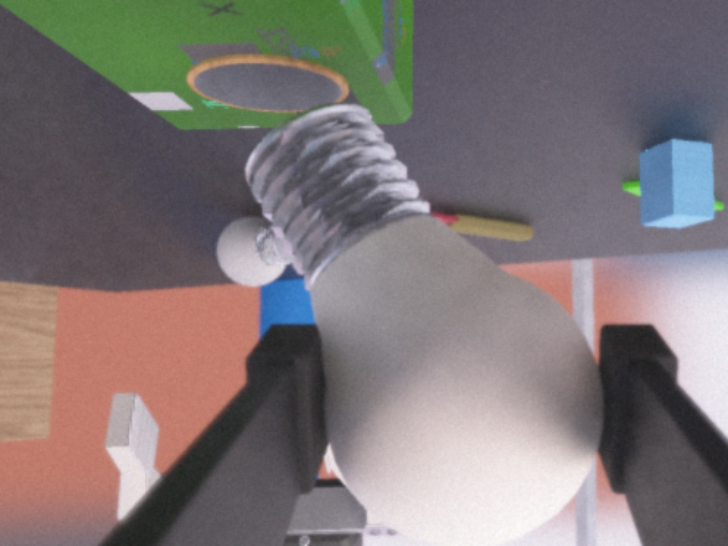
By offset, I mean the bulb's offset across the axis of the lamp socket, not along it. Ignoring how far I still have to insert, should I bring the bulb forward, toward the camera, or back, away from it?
I should bring it back.
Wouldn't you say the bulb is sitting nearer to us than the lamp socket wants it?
Yes
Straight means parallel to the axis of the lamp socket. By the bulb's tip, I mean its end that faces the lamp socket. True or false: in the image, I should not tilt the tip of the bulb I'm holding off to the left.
True
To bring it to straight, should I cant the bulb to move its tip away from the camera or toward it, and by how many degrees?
Tip toward the camera, 19°
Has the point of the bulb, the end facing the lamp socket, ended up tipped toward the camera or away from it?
Away from it
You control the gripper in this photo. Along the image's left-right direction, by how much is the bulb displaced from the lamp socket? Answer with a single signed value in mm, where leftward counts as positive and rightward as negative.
-7.3 mm
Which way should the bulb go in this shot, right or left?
It should go left.
